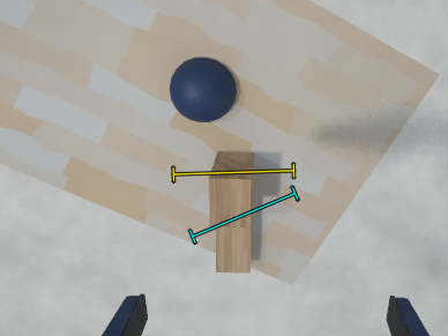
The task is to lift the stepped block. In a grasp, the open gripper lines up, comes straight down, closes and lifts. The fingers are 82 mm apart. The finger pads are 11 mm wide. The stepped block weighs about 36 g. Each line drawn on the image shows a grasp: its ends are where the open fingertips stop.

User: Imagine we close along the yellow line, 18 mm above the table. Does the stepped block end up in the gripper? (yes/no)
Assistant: yes
